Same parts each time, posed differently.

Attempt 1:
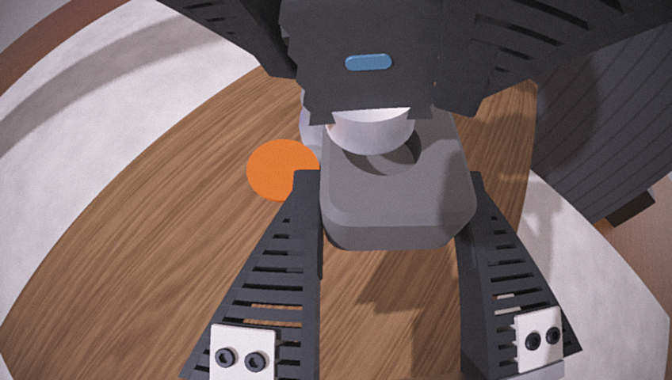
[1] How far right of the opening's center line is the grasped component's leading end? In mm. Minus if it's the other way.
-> -3.9
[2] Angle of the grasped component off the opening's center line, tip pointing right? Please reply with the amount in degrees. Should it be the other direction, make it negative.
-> 6
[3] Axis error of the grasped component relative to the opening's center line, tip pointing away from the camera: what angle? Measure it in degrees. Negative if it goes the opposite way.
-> 2
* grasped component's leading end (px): [370, 121]
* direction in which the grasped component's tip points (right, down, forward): [0.12, 0.48, 0.87]

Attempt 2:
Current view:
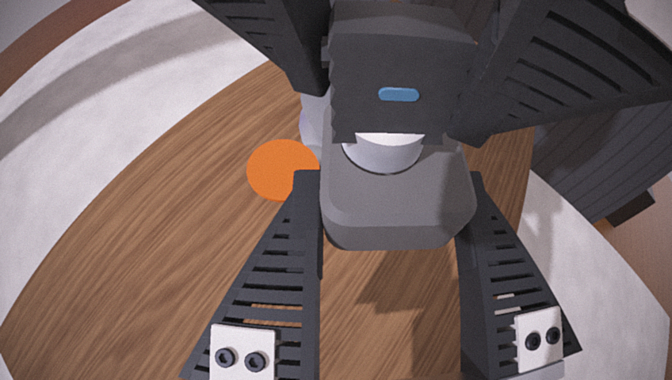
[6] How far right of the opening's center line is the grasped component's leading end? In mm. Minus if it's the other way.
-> 0.0
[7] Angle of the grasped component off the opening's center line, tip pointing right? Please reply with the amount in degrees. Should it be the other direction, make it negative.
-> 0
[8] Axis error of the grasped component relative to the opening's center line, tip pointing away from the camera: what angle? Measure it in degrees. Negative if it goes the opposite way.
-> 0
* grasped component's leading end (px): [381, 141]
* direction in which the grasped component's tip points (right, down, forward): [0.01, 0.49, 0.87]
